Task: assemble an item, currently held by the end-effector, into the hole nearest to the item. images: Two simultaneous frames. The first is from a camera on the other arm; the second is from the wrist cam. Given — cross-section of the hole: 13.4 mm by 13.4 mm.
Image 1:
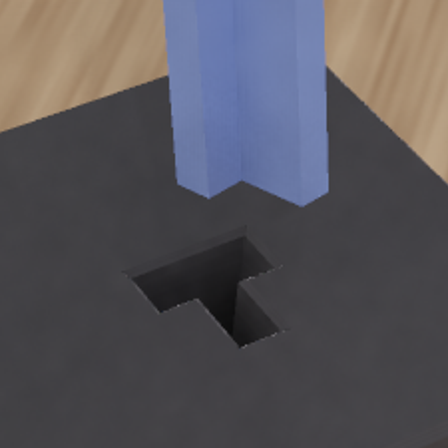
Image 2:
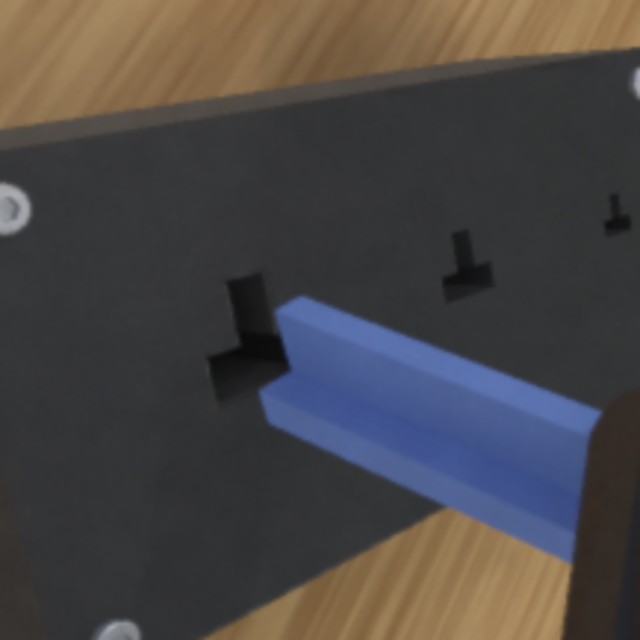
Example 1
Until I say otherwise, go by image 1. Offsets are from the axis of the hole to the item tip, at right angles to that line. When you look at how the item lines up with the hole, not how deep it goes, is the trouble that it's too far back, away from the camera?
Yes

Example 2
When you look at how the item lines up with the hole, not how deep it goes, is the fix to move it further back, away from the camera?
No

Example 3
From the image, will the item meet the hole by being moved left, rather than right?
Yes

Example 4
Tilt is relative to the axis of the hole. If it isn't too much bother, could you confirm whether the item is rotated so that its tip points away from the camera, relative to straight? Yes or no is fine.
No

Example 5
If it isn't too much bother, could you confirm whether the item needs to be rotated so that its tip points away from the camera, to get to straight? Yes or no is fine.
Yes

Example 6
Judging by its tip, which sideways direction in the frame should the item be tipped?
Left

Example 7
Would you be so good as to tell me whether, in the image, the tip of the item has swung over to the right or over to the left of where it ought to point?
It has swung 8° over to the right.

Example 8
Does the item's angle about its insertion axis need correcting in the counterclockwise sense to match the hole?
No.

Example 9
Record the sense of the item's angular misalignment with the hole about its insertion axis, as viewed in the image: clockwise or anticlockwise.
anticlockwise
